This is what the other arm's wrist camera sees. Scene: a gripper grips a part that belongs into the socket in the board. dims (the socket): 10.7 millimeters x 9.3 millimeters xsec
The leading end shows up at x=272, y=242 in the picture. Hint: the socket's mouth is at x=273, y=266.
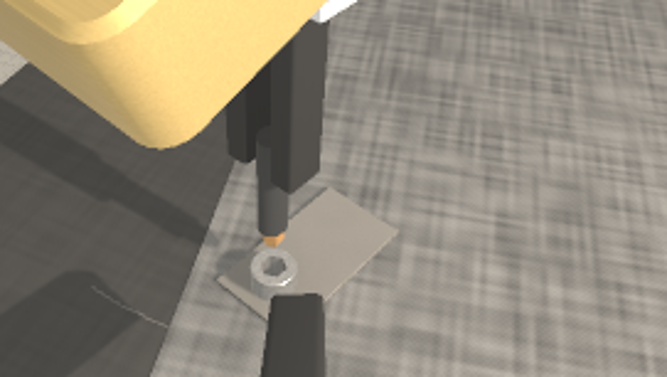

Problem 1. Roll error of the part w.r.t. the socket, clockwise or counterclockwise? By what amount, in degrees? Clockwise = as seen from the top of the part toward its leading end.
Can't tell exactly from this view: probably between 13° clockwise and 18° counterclockwise. A closer look or another angle would help.
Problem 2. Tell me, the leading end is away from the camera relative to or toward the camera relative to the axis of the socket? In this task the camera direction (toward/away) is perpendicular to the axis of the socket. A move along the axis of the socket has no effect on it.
Away
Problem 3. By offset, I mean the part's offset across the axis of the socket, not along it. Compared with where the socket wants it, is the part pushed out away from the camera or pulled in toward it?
Pushed out
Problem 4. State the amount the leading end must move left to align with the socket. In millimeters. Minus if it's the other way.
0
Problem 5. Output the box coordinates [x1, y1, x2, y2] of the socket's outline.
[260, 256, 286, 276]
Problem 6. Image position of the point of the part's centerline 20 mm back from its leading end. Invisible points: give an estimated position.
x=273, y=207
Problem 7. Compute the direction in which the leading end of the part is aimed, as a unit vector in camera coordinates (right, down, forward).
[-0.04, 0.71, 0.70]
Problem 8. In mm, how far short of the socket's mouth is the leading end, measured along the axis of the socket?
9 mm
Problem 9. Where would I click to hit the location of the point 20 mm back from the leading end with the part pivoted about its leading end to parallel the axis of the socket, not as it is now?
x=273, y=207
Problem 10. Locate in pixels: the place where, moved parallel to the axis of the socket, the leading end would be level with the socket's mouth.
x=272, y=256
